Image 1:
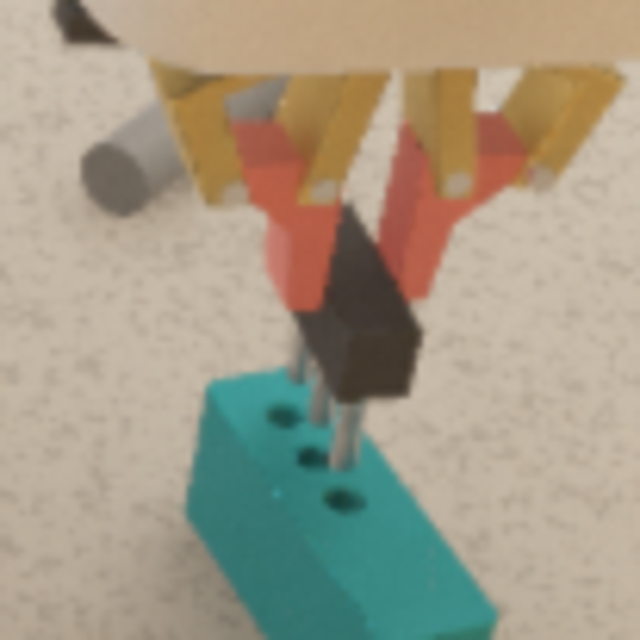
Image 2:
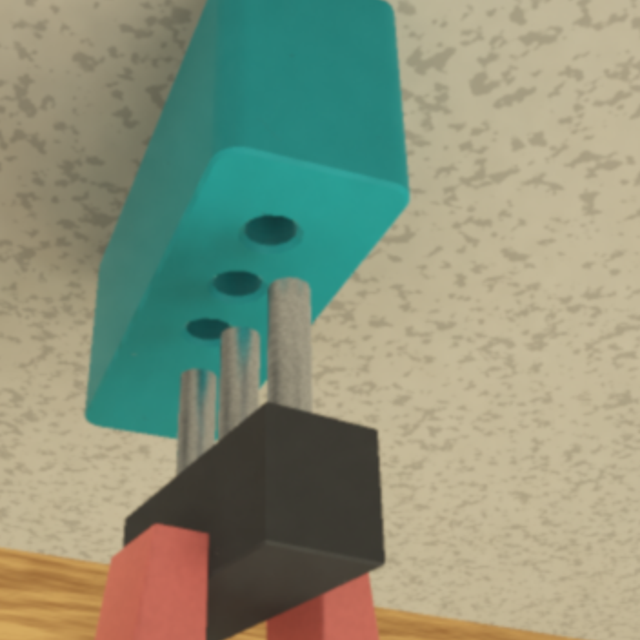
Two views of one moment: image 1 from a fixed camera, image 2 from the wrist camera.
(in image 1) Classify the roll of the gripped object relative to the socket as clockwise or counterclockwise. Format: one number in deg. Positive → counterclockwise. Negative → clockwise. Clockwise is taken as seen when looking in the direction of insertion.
-8
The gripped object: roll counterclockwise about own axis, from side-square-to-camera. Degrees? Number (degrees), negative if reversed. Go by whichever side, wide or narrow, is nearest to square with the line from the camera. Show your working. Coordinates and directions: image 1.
Across its leading end, its midline runs from (308, 419) to (331, 417)
Square to the camera, that would run from (307, 416) to (331, 421)
So it's rolled about 26° counterclockwise
Answer: 26
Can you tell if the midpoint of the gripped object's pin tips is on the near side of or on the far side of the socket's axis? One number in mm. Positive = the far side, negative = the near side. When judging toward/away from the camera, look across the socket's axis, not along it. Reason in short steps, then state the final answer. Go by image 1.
Image 1: leading end at (319, 418), socket at (314, 456)
Image 2: leading end at (240, 336), socket at (237, 287)
Let g be the gap along the axis, d the offset away from image 1's camera, and s the offset to the right in image 1
s ≈ -0.4 mm
In image 1 it looks 6.6 mm out along the axis: 0.78 g + 0.63 d = 6.6
In image 2 it looks 6.0 mm out along the axis: 0.83 g - 0.34 d + 0.44 s = 6.0
Solving: g = 7.8 mm, d = 0.8 mm
Answer: 0.8
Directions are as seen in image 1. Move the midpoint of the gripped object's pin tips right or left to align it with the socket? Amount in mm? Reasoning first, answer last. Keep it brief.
Leading end at (319, 418), socket at (314, 456)
Gap along the axis ≈ 7.7 mm
Pushed straight in, it lands at (312, 452)
Its miss has a component of 2.2 px left
Scale that way ≈ 5.73 px/mm
Offset = 2.2 / 5.73 = 0.4 mm
Answer: 0.4 mm right
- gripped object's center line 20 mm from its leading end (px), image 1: (338, 327)
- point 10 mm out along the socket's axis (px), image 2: (235, 355)
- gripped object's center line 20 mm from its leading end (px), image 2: (237, 488)
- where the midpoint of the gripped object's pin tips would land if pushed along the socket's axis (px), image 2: (241, 284)
